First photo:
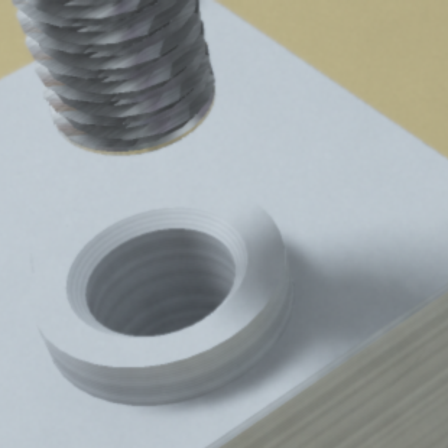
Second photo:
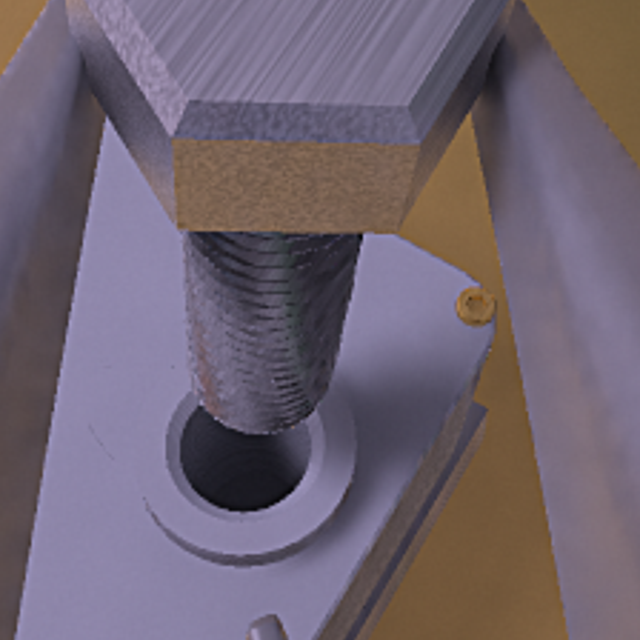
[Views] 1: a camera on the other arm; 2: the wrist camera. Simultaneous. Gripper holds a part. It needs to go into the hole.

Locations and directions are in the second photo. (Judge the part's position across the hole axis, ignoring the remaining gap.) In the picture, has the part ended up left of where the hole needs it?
No
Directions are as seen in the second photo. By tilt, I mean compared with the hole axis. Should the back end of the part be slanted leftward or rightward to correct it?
It should be slanted leftward.
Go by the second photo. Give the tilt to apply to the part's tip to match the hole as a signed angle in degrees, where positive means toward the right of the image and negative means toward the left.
+3.1°
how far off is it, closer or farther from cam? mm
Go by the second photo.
farther, 2.3 mm
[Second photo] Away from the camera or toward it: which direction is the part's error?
Away from the camera.
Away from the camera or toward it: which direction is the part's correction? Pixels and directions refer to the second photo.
Toward the camera.
